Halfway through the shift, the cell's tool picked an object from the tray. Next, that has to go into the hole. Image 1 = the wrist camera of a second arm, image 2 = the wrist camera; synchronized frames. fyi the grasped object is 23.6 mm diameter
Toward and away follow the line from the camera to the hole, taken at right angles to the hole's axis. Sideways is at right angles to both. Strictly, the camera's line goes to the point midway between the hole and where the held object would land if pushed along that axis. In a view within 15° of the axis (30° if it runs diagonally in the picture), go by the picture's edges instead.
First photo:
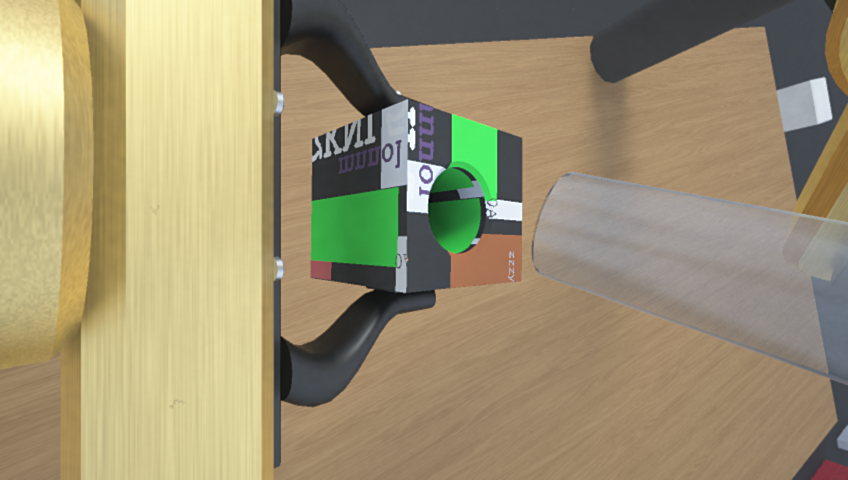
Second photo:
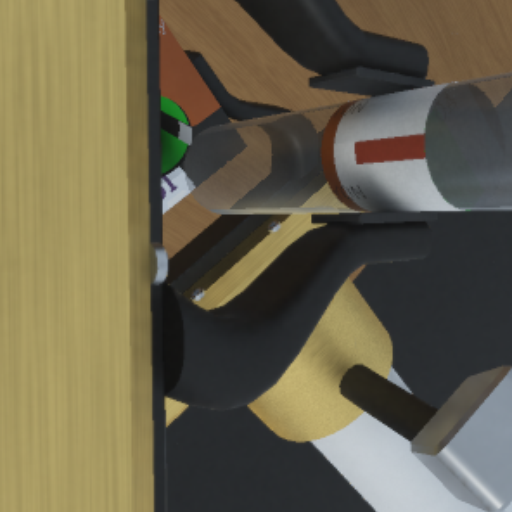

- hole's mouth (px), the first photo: (462,210)
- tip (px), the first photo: (554,223)
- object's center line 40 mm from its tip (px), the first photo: (789,287)
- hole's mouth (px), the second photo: (151,139)
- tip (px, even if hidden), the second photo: (223,170)
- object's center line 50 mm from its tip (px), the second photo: (350,157)
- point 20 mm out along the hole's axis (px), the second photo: (178,156)
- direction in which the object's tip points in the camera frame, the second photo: [-0.74, 0.02, 0.67]
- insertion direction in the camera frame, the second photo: [-0.64, -0.29, 0.71]
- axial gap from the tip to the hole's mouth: 31.9 mm
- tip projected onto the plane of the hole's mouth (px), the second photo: (176,142)
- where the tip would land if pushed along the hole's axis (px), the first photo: (450,227)

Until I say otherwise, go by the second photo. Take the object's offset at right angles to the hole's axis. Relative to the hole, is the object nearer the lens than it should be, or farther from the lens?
Farther

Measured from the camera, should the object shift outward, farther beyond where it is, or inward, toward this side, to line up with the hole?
Inward

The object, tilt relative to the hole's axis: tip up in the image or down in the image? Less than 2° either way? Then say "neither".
down

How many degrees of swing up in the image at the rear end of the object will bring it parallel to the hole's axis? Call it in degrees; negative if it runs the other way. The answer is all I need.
-19

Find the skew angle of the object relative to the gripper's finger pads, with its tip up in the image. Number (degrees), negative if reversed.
0

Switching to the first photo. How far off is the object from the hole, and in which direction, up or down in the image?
4.8 mm down

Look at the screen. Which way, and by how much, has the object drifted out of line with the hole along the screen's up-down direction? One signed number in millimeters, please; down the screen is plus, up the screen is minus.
+4.8 mm
